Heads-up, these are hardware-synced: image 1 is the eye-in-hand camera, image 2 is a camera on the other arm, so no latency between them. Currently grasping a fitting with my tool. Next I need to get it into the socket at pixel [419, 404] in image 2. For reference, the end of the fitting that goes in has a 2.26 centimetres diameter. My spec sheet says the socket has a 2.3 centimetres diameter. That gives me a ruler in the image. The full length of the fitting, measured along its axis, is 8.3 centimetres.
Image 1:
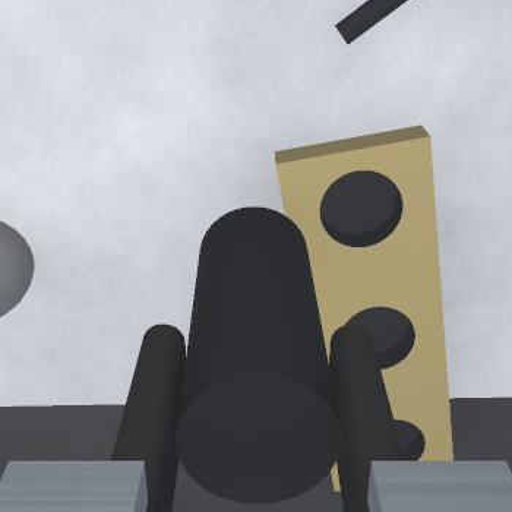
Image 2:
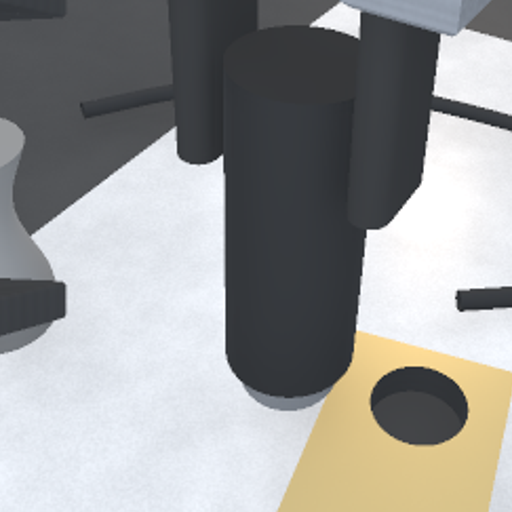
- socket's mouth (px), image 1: (361, 209)
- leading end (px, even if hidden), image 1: (253, 242)
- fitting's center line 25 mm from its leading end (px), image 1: (254, 285)
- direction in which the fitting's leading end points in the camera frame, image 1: [-0.02, -0.47, 0.88]
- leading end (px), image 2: (288, 373)
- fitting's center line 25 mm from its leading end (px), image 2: (292, 296)
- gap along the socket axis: 2.0 mm
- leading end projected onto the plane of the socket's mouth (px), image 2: (288, 379)
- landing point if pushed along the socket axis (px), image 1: (253, 239)

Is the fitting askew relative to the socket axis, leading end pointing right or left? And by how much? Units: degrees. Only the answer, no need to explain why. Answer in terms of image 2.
0.5 deg left

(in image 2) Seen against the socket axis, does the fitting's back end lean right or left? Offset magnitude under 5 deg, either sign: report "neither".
neither

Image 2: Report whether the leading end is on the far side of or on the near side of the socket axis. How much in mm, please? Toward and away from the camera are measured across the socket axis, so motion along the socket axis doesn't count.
3.5 mm to the far side

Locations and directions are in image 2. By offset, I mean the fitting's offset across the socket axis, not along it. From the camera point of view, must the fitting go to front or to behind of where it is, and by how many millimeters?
To front, 3.5 mm
